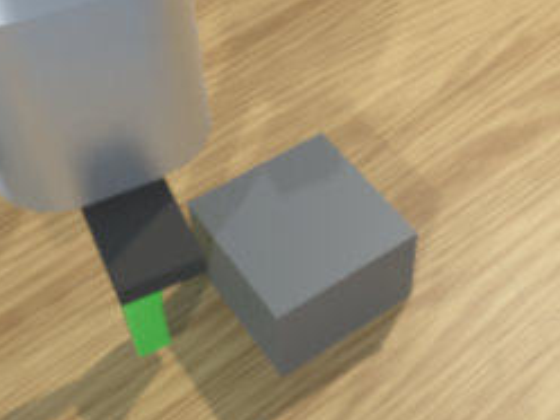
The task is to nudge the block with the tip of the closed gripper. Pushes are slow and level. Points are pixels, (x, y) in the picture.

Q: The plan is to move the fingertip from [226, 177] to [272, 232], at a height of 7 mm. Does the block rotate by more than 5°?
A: No
